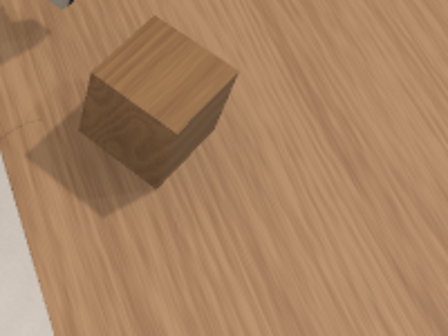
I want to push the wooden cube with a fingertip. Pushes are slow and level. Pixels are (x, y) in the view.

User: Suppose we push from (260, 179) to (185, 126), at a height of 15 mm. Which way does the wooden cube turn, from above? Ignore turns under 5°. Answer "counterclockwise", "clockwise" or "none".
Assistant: none
